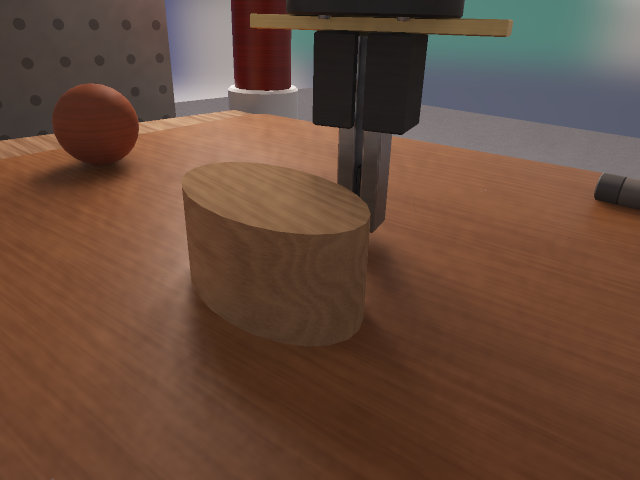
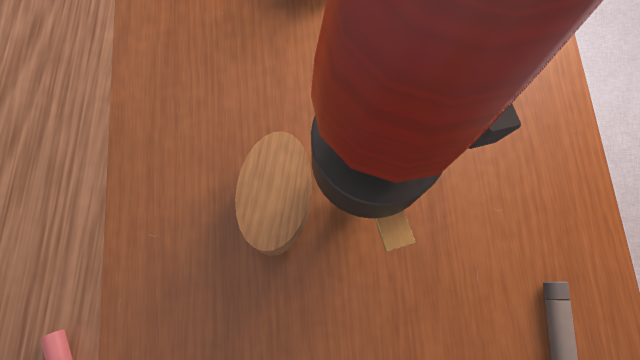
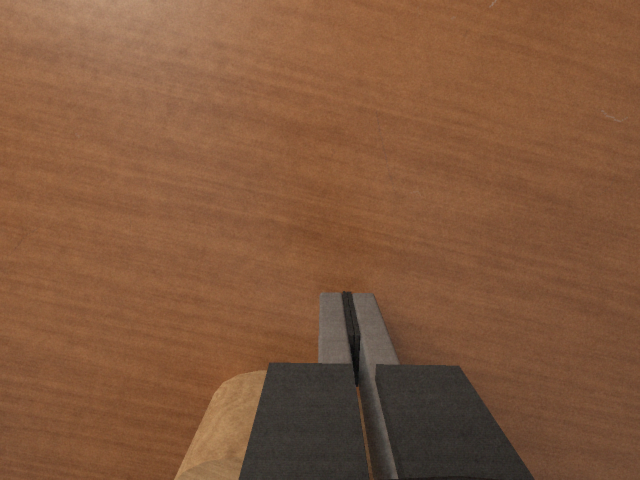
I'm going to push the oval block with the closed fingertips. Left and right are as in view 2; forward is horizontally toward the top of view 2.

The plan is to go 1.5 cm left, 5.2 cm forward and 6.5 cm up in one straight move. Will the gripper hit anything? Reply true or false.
false
